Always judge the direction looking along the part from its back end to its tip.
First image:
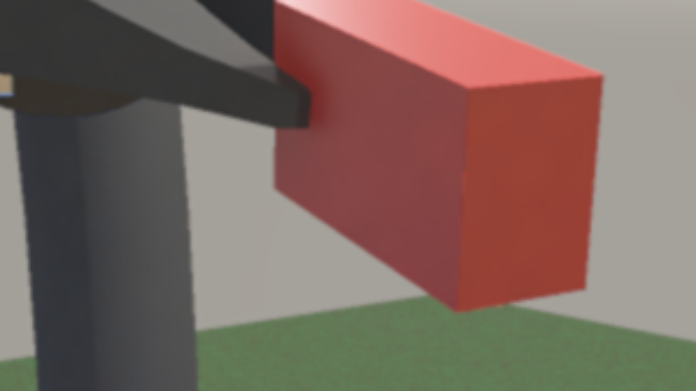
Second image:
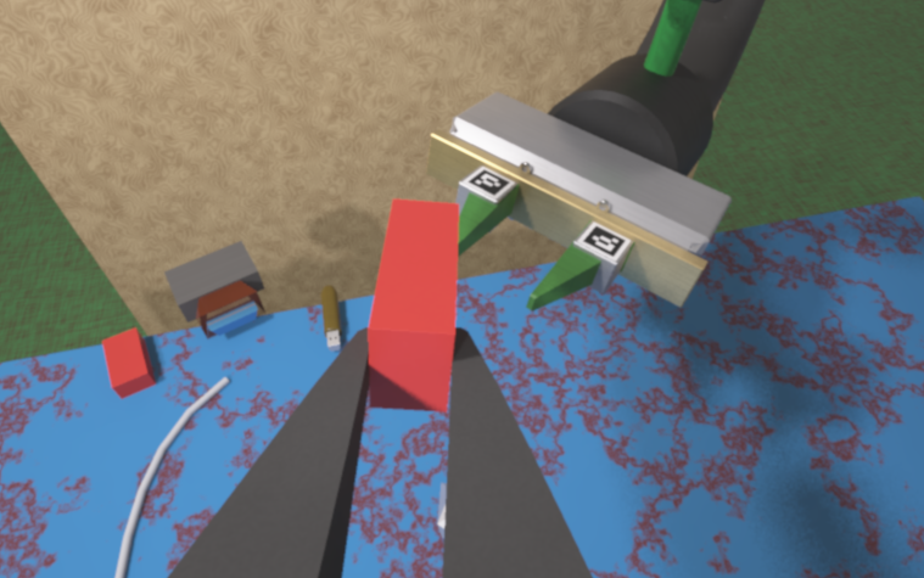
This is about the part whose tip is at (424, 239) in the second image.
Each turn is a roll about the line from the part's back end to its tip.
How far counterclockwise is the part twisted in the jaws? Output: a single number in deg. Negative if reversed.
-5
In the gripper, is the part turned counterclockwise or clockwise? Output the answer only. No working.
clockwise
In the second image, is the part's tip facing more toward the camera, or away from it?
away
